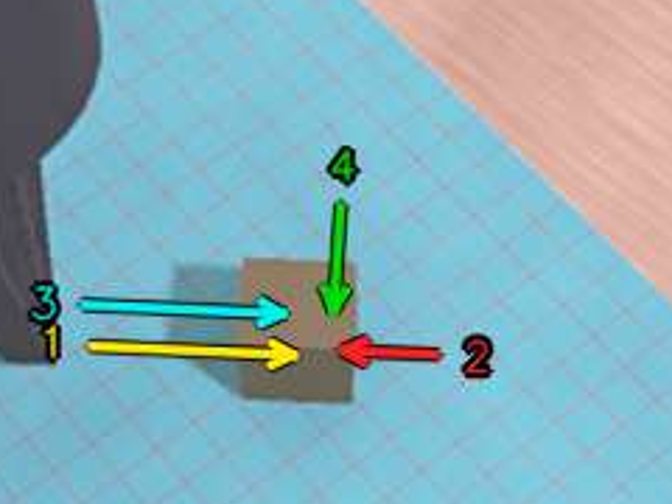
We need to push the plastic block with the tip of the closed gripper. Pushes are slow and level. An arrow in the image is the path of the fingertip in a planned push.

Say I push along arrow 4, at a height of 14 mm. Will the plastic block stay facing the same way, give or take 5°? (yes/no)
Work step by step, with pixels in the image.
The push goes from [340, 205] to [333, 310].
In the image, it goes mostly down.
The center of mass is at [299, 332].
The push's line passes right of the center of mass.
Pushing down, right of the center of mass, turns it clockwise.
Answer: no
